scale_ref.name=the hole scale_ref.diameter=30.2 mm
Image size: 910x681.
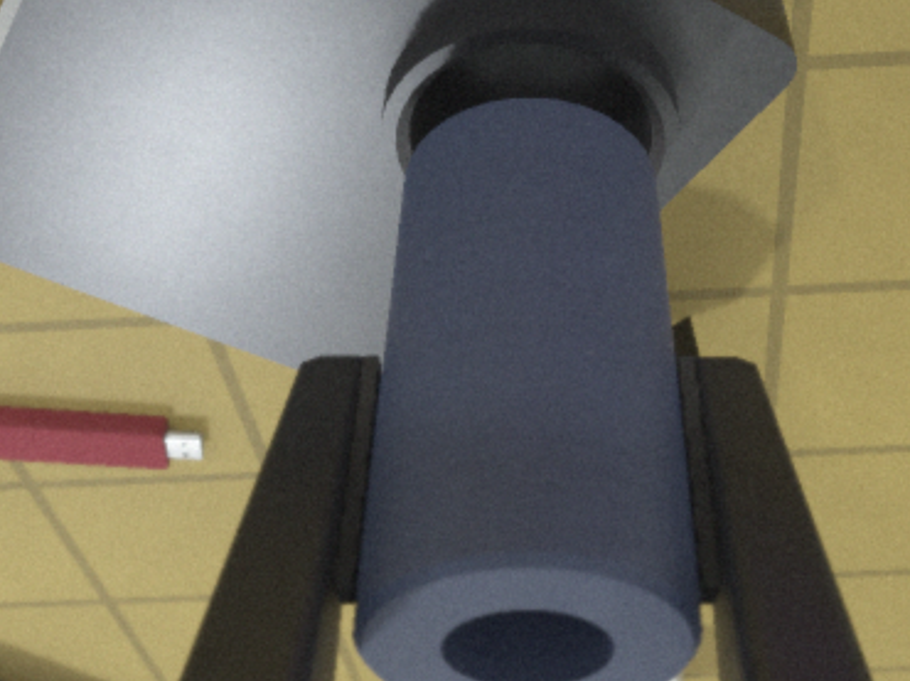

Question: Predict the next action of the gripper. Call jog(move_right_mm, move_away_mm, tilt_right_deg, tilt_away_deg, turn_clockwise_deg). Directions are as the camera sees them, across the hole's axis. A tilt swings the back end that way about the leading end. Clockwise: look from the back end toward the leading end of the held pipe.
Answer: jog(-0.1, 0.0, 0, 0, 0)

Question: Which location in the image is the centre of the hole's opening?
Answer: (530, 148)

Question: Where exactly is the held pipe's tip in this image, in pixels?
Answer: (530, 194)

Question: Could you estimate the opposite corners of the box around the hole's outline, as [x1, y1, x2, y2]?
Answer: [408, 52, 652, 232]

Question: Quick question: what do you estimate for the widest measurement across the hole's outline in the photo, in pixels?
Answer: 244

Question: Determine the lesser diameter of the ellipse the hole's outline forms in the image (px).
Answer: 179

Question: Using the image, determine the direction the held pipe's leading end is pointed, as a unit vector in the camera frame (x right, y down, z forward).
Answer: [-0.01, -0.68, 0.74]

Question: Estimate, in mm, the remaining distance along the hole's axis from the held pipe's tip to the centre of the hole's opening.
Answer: 8 mm

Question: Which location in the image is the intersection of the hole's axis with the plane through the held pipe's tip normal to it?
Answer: (529, 194)

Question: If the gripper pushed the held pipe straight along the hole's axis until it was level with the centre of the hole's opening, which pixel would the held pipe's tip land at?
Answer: (531, 148)
